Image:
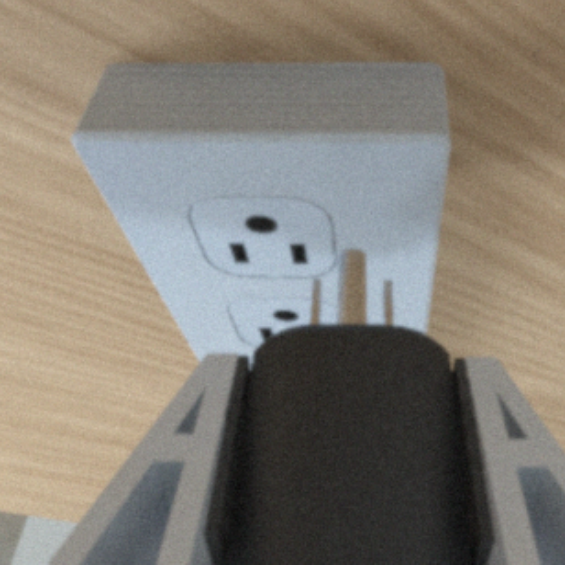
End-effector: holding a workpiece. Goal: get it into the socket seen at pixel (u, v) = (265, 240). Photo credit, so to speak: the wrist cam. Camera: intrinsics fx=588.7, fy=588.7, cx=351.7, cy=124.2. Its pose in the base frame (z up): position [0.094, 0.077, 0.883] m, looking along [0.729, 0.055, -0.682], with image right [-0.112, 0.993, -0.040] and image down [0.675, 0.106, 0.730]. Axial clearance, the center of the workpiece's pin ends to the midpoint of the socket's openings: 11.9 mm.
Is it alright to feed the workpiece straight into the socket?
Not yet. Roll the workpiece 3° anticlockwise, as seen from its rear end. Shift the workpiece 17.0 mm to the left and 12.0 mm away from the viewer. Then slide it straight in.

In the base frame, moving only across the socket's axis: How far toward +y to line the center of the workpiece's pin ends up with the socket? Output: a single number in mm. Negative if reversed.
-17.0

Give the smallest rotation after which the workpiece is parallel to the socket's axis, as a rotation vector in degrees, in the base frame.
[1, 2, 0]

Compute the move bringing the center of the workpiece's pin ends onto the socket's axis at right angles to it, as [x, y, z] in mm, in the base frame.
[12.0, -17.0, 0.0]

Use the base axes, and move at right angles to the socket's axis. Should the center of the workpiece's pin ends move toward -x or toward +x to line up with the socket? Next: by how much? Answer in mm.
12.0 mm +x
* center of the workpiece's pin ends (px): (352, 272)
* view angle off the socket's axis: 59°
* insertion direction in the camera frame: [0.04, -0.73, 0.68]
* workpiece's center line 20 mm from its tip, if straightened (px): (347, 388)
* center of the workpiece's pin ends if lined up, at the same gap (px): (256, 294)
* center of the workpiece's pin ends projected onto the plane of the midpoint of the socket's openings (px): (355, 216)
